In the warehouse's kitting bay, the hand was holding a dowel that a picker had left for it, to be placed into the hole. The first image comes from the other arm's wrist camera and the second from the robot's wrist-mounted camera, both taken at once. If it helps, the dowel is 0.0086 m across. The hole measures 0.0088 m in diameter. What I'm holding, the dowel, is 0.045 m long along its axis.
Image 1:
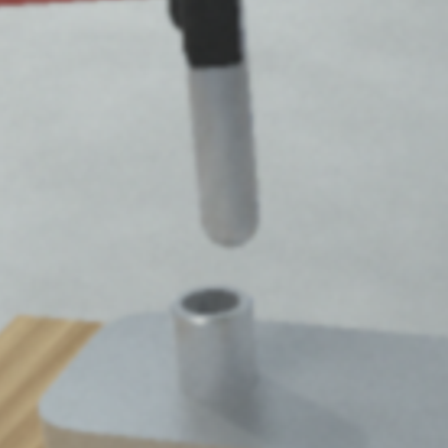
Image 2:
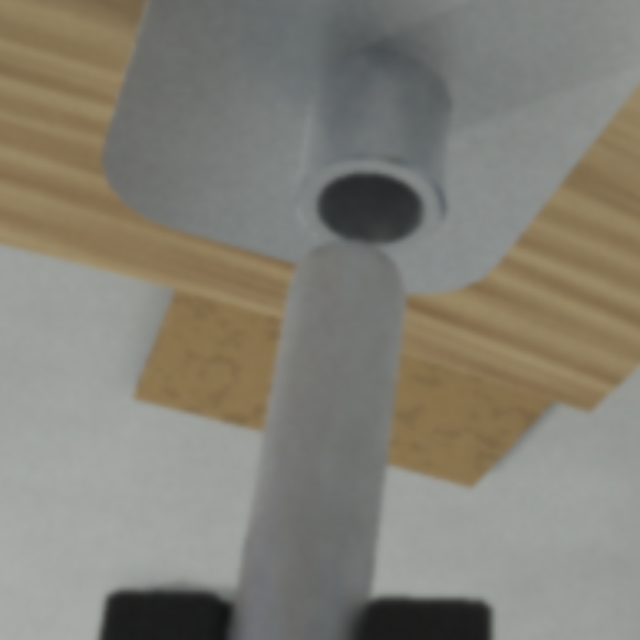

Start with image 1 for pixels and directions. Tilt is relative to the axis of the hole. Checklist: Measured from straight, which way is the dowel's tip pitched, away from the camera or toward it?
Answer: The tip is pitched 2° toward the camera.
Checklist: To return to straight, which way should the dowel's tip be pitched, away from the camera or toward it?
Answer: The tip should be pitched 2° away from the camera.
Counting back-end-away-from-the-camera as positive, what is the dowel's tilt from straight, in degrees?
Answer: 2 degrees
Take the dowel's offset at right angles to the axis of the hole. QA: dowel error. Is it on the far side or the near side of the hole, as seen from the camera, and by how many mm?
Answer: Far side, 0.8 mm
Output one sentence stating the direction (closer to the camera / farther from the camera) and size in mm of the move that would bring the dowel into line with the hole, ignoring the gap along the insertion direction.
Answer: Move it 0.8 mm closer to the camera.
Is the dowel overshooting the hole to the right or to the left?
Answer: right
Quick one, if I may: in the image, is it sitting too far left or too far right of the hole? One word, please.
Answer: right
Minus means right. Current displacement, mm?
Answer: -3.7 mm
